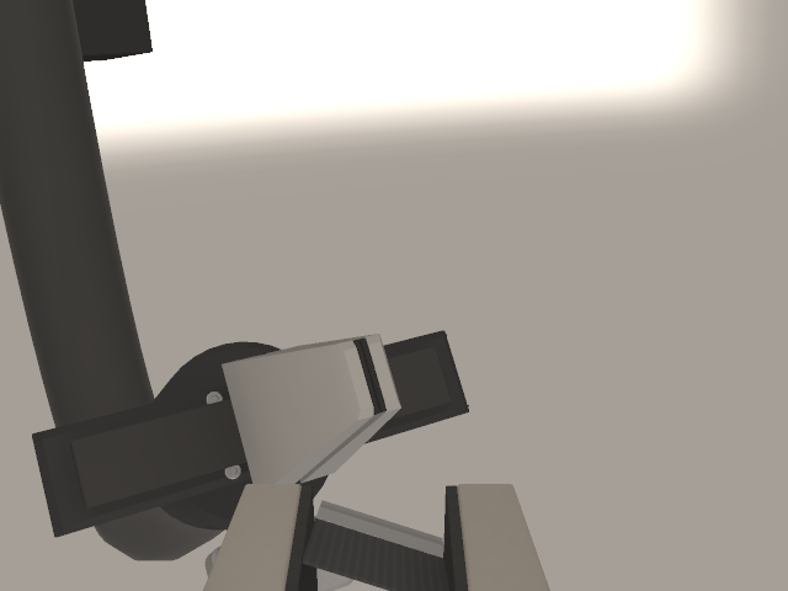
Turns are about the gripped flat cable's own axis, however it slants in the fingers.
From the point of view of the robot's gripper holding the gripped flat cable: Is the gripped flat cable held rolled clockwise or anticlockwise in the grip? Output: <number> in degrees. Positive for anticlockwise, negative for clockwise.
-17.5

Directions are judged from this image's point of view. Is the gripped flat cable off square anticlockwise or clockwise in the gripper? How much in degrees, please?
clockwise, 17.5°

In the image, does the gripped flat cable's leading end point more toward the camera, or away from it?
away

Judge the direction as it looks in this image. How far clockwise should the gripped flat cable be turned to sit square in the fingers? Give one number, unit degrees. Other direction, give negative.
-17.5

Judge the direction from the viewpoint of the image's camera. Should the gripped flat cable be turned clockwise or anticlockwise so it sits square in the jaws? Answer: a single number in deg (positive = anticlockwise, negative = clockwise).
17.5
